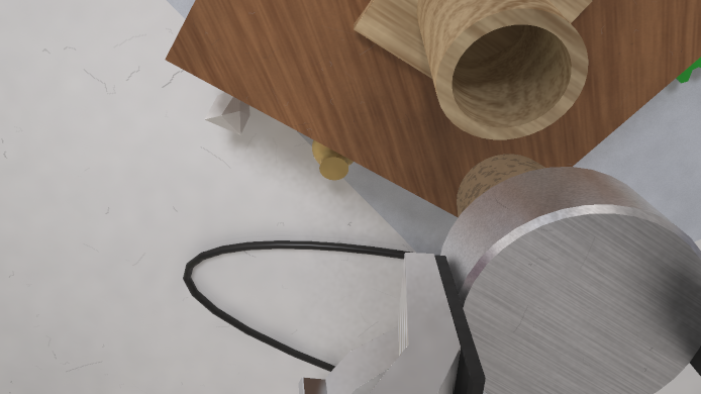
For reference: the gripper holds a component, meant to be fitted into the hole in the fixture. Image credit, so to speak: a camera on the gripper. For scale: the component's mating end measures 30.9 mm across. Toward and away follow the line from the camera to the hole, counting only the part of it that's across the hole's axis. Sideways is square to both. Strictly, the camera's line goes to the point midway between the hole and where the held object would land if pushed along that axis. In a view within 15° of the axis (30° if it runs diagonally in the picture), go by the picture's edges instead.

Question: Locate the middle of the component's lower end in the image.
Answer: [504, 198]
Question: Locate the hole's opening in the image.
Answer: [510, 79]
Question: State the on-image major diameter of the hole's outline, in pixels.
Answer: 123 px
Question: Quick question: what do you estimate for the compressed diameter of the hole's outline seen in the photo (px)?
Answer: 98 px
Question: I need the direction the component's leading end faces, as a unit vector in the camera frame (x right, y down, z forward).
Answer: [0.01, -0.32, 0.95]
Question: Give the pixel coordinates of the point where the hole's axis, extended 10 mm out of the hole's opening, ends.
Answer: [520, 98]
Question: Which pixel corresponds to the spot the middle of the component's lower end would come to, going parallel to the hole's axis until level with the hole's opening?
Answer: [483, 138]
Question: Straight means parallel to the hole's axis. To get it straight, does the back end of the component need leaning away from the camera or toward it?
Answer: Away from the camera
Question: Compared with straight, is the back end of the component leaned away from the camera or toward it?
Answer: Toward the camera
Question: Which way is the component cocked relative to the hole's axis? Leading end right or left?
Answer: Left
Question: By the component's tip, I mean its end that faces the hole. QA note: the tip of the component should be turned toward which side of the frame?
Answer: Right
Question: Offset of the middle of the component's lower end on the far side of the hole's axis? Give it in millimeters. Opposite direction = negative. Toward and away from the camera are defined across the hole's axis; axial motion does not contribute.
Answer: +15
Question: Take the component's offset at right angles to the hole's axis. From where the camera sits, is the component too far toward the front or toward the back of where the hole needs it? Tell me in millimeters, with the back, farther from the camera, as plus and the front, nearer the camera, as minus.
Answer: +15 mm
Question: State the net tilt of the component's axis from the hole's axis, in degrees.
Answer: 15 degrees
